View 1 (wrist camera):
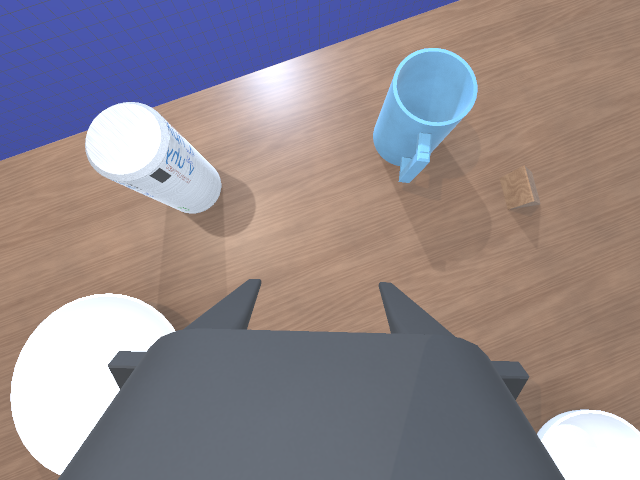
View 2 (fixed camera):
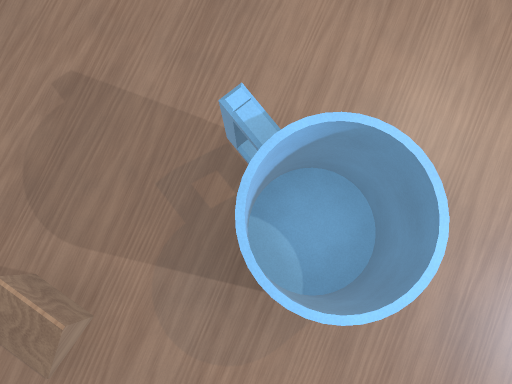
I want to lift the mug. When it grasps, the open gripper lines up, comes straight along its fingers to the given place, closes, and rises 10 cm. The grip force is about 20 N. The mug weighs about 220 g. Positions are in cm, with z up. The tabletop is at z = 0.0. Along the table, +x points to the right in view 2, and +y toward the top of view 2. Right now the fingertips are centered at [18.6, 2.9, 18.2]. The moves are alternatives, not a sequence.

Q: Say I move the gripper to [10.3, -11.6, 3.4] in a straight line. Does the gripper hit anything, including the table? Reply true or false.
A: false

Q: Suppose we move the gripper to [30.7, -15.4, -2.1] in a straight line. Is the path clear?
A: No.

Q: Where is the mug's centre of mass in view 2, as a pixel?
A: [312, 215]

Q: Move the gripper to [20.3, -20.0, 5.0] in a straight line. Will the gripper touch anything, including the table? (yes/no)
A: yes

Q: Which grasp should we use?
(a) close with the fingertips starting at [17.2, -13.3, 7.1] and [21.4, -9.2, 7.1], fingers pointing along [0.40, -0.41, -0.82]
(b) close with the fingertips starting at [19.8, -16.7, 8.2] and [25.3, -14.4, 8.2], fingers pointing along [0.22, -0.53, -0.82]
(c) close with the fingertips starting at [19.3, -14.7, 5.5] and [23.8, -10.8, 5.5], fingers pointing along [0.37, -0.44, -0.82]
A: (c)

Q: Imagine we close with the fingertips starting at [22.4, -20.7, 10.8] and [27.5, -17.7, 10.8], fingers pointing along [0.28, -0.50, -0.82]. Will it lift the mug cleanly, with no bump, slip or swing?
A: No.
